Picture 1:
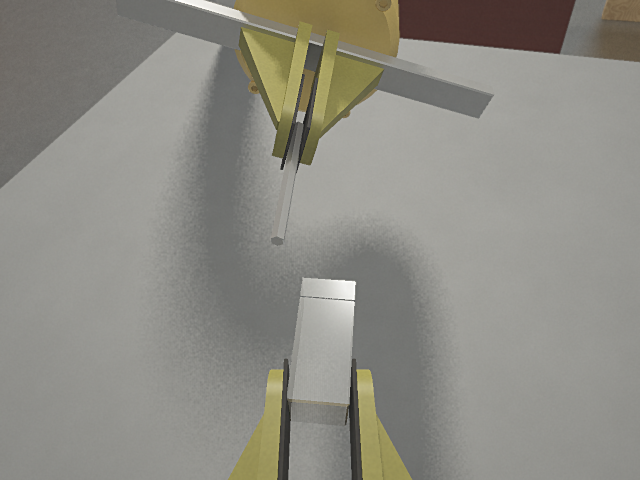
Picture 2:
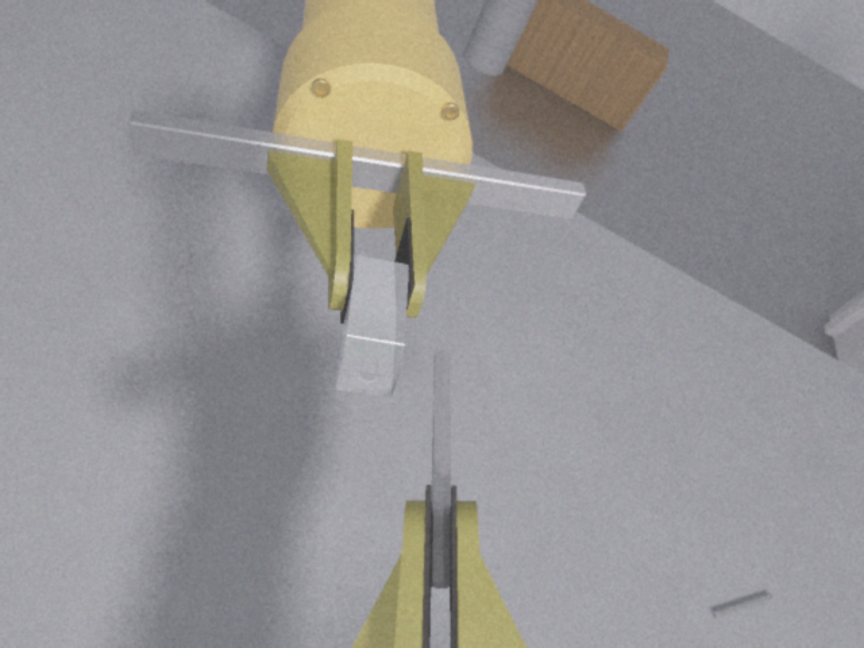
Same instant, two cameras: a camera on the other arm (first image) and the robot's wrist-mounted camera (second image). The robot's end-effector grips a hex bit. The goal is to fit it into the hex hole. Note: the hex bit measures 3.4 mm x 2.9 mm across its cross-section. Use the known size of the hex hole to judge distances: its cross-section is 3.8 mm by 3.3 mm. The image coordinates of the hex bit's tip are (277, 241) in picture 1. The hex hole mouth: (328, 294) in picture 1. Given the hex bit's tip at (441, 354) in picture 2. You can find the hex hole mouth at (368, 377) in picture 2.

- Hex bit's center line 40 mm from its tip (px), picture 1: (297, 132)
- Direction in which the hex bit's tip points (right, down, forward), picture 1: [-0.08, 0.77, -0.64]
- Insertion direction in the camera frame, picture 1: [-0.09, 0.78, -0.62]
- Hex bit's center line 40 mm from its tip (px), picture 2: (440, 566)
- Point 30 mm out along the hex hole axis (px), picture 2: (355, 514)
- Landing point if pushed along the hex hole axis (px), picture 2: (442, 342)
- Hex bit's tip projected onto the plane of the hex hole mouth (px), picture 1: (275, 251)
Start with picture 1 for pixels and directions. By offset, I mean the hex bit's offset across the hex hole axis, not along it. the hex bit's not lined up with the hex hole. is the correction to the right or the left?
to the right
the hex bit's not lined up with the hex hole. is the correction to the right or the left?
to the right
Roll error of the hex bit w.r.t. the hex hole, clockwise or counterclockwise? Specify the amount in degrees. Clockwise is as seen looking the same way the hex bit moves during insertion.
Can't tell exactly from this view: somewhere between 8° clockwise and 24° counterclockwise. A closer look or another angle would help.
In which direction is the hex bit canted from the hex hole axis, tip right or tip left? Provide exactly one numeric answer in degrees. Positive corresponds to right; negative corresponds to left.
0
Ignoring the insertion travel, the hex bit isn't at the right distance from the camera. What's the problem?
It's too close to the camera.
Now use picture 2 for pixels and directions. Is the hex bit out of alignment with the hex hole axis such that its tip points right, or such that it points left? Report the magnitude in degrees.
0°
